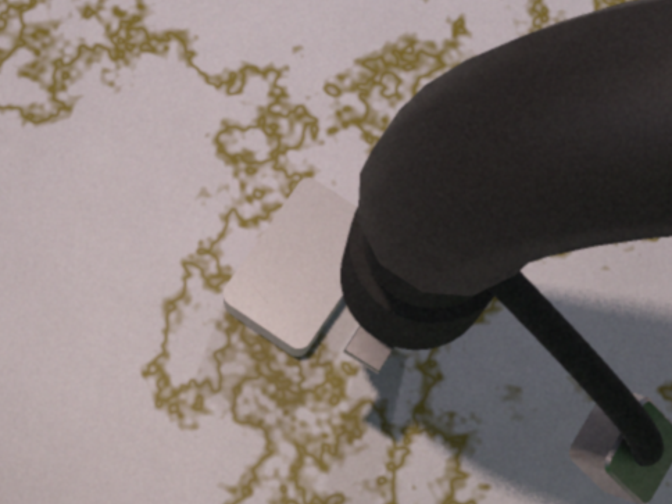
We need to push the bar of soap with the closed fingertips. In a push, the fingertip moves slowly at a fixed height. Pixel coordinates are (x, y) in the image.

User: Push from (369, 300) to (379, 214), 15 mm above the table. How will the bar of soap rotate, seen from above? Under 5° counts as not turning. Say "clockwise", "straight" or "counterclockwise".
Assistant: counterclockwise
